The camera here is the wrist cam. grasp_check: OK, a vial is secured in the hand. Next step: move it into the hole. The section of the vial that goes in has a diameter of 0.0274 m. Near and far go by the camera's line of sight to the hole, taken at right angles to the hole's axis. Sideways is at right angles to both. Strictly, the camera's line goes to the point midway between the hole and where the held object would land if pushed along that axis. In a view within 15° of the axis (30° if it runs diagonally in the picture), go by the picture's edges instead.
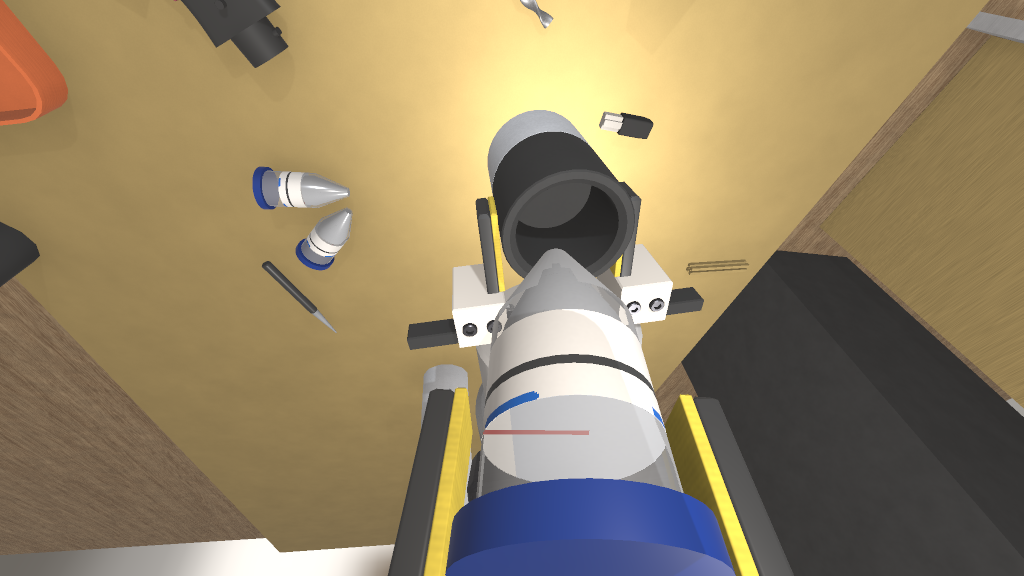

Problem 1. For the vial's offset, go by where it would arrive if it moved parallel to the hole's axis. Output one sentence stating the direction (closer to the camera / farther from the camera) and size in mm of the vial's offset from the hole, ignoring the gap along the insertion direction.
The vial is 2.8 mm closer to the camera.
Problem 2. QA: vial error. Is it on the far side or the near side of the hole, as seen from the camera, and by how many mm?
Near side, 2.8 mm
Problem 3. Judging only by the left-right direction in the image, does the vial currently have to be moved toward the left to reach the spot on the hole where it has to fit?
No
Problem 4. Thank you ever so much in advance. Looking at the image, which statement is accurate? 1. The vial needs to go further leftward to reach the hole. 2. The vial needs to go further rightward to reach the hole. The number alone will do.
2
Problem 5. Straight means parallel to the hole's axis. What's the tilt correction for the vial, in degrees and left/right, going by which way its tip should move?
8° left
